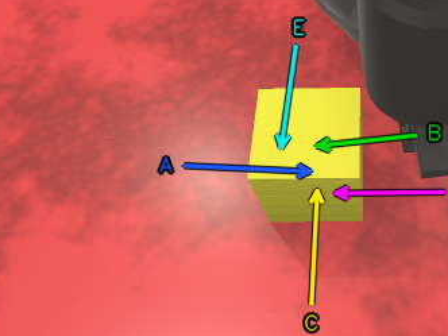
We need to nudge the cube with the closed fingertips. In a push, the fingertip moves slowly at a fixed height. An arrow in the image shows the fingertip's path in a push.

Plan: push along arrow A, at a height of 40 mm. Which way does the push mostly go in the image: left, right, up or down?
right

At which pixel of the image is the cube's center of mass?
[312, 157]

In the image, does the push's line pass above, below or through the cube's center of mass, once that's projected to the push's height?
Below it

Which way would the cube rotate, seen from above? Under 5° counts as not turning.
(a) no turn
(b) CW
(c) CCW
c
